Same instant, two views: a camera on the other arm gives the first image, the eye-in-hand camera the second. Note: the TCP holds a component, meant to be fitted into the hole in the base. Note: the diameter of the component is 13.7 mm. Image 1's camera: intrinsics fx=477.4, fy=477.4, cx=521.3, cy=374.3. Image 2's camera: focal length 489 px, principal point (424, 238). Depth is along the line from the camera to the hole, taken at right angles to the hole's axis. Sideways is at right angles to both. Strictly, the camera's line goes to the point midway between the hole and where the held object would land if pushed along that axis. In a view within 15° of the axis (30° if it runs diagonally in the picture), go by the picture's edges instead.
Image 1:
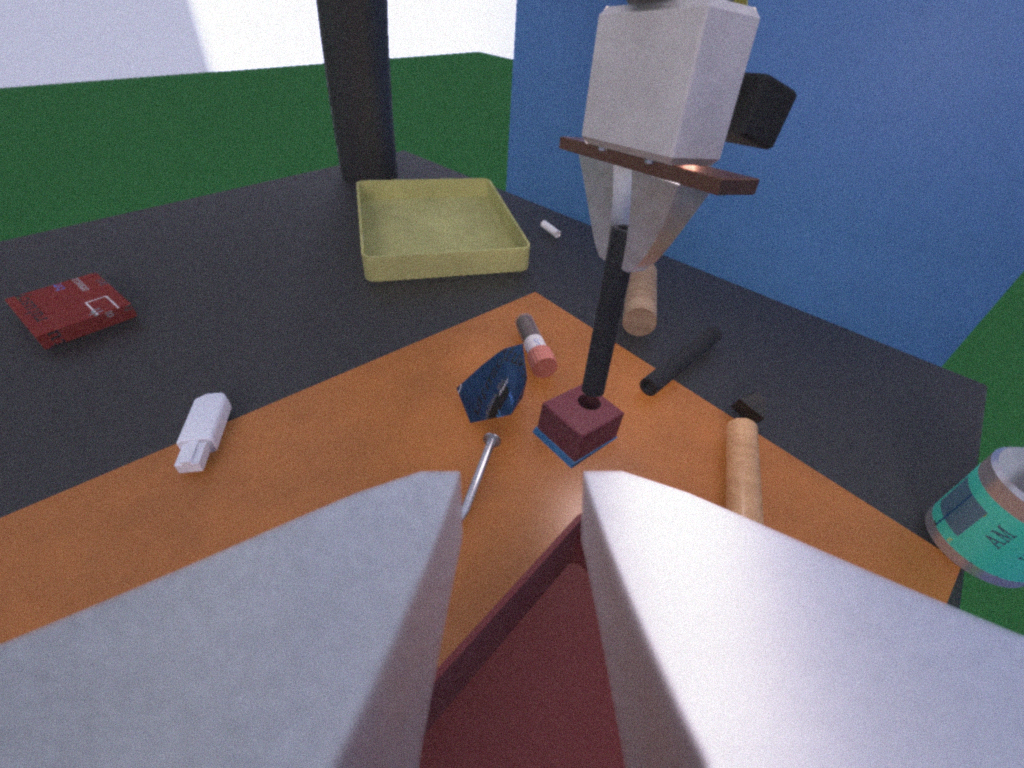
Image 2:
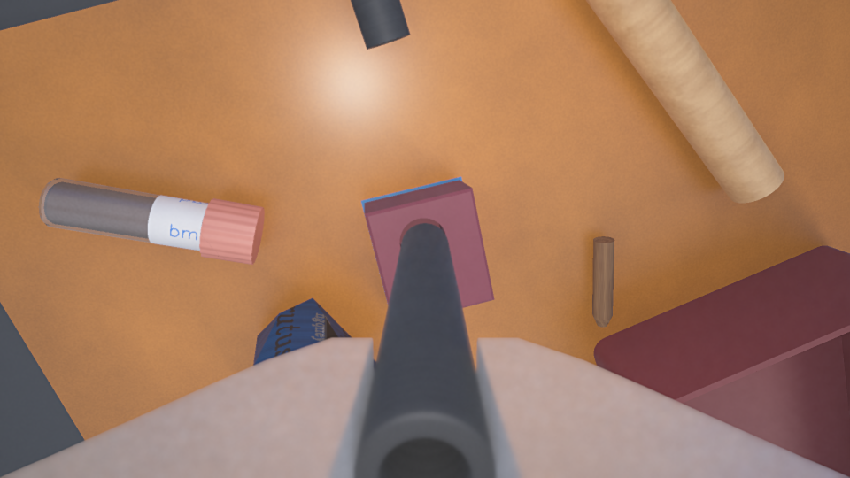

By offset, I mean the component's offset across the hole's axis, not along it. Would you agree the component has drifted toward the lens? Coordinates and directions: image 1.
No
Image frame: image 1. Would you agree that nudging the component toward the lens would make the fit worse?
No
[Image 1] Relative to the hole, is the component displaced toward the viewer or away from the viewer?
Away from the viewer
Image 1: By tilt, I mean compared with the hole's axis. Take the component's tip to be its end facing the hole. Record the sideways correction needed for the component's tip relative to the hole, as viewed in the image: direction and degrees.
Left, 4.0°
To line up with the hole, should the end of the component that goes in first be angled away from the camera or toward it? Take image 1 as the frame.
away
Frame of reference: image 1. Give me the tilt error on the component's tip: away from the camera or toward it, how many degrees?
Toward the camera, 5.9°
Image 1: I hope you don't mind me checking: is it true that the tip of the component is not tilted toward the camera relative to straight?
No
